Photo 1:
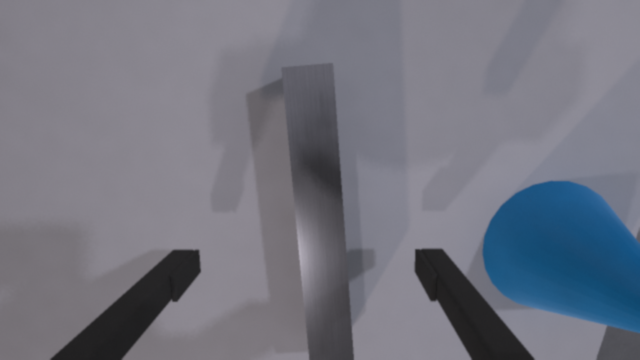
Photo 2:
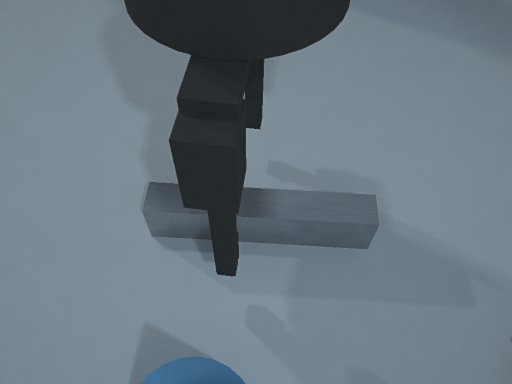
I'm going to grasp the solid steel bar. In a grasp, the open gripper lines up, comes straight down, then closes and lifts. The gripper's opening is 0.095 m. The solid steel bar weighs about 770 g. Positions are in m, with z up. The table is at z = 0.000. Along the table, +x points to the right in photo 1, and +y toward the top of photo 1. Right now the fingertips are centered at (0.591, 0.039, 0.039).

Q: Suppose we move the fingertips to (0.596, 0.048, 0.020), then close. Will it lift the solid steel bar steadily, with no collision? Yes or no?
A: Yes

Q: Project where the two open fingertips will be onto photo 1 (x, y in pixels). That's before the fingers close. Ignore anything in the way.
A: (222, 227) and (416, 226)

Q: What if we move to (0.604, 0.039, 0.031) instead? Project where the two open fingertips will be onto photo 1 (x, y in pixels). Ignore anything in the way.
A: (231, 254) and (437, 253)

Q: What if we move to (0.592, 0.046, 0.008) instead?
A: (221, 225) and (403, 224)

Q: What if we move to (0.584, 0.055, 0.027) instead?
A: (191, 217) and (394, 216)
